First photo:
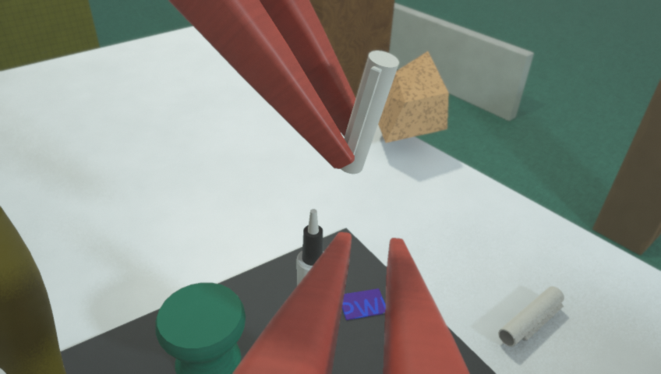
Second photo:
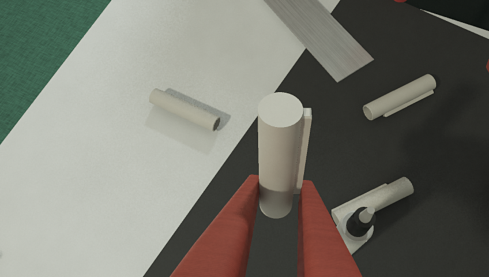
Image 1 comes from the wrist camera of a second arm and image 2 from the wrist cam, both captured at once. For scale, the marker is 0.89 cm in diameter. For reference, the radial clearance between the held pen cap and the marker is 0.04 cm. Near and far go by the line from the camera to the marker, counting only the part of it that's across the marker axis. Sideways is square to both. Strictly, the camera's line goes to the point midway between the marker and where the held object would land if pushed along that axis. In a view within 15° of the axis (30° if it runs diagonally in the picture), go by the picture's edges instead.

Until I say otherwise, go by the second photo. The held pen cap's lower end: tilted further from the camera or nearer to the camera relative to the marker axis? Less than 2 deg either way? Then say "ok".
nearer

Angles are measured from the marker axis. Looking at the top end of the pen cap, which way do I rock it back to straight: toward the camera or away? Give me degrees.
Toward the camera, 11°

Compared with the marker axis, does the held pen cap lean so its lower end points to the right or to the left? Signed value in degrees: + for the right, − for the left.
5

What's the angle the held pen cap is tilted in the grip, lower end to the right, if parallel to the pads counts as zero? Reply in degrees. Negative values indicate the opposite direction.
1
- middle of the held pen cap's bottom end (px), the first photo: (349, 165)
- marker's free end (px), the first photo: (313, 211)
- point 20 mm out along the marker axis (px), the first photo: (314, 169)
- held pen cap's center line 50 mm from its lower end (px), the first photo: (381, 65)
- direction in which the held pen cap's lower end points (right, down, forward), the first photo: [-0.21, 0.72, 0.66]
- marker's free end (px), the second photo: (370, 210)
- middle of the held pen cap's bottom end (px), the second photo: (275, 203)
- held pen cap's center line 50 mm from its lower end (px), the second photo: (280, 115)
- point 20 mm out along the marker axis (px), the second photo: (384, 193)
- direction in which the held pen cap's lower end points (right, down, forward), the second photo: [0.03, 0.59, 0.81]
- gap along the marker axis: 1.3 mm
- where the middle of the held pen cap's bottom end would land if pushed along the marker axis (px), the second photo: (275, 204)
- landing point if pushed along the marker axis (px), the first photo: (349, 167)

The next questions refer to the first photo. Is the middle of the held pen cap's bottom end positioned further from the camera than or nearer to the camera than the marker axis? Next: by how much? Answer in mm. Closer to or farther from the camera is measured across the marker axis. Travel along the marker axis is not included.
further, 30.6 mm

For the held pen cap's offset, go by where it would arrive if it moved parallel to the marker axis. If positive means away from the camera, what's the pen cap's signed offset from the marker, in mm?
+30.6 mm
